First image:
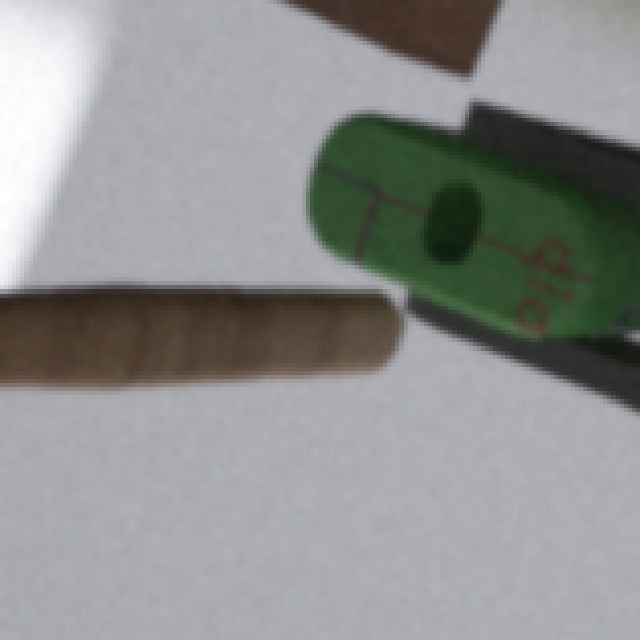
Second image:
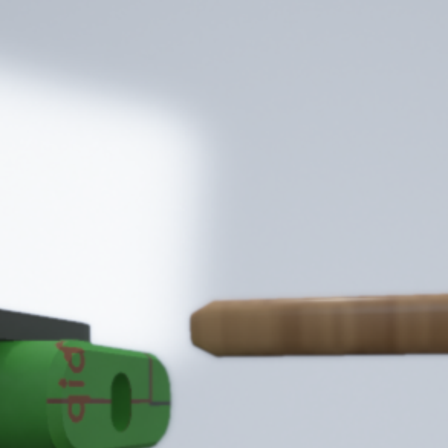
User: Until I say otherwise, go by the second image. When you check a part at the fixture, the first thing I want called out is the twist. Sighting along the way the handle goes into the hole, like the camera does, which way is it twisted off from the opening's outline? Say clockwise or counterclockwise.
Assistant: counterclockwise

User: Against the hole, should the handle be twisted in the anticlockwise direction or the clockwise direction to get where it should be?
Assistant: clockwise

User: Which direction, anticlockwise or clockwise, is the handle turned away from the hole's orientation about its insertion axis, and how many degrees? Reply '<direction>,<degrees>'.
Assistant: anticlockwise,8

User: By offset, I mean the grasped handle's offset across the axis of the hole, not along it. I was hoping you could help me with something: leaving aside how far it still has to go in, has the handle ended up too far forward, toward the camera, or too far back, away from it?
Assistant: forward

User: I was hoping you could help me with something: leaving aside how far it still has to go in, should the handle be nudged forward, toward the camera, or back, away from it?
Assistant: back

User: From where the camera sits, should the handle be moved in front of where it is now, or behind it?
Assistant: behind

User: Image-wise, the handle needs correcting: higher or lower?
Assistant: Lower

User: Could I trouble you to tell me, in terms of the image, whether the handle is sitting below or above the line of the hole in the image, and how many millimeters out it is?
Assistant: Above, 12.7 mm
